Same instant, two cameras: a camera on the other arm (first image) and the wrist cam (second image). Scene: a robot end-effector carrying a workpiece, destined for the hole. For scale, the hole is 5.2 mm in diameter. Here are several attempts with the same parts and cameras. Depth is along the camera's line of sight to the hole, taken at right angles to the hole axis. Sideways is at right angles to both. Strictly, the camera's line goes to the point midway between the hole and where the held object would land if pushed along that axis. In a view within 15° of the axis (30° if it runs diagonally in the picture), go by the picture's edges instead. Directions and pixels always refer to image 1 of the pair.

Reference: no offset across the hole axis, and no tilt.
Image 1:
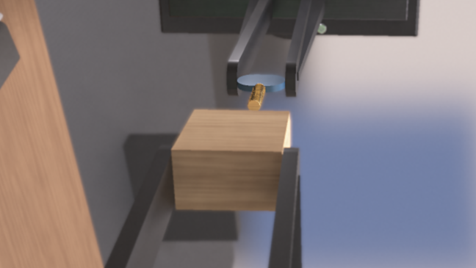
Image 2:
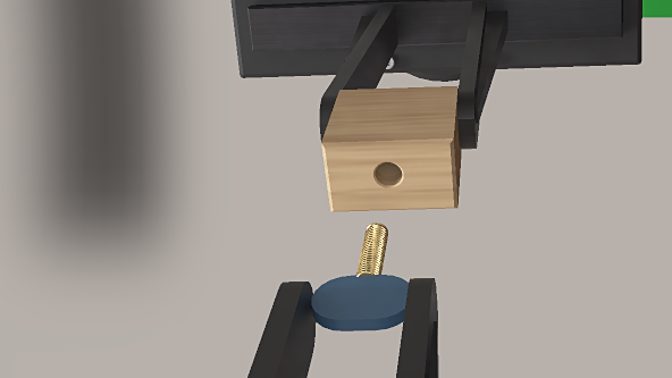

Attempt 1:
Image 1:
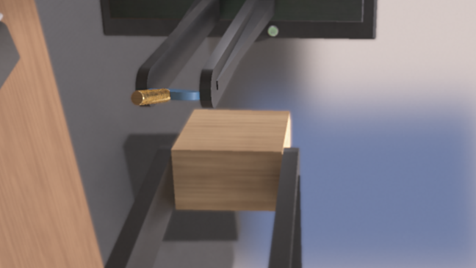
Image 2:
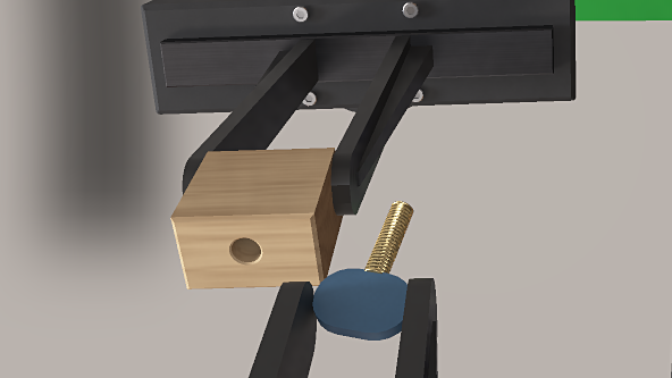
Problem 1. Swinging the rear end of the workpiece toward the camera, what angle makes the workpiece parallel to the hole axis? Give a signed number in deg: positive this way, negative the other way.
8

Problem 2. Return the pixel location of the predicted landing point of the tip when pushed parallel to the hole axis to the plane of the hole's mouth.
(134, 100)
